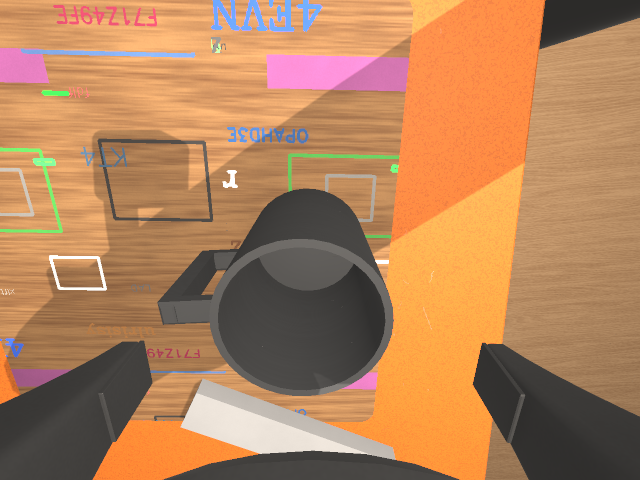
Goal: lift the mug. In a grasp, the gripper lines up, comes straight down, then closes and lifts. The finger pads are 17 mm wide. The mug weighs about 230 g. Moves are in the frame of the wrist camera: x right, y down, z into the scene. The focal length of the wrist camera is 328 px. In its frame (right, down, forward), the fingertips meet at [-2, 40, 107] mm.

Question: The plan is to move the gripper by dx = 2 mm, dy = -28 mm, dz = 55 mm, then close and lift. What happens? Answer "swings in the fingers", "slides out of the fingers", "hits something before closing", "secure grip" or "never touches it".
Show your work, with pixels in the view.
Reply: Open fingertips: [211, 262] and [428, 264]
Their height above the table: 65 mm
Way in: clear.
The fingers overlap it by 31 mm from their tips.
Width at the pads: 74 mm
Once gripped, the pads press on it about 10° from head-on.
Weight: about 230 g
Center of mass: [295, 269], 16 mm horizontally from the middle of where it's gripped
The pads can hold that.
Answer: secure grip

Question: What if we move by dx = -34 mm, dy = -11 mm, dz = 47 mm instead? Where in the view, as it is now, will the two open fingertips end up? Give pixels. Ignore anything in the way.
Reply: [127, 300] and [356, 302]

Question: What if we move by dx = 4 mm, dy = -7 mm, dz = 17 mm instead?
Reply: [181, 326] and [465, 328]

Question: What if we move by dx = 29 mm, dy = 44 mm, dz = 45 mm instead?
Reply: [262, 421] and [491, 422]

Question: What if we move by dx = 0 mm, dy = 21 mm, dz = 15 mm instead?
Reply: [170, 404] and [457, 405]

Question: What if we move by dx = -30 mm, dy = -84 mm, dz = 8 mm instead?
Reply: [73, 113] and [380, 118]
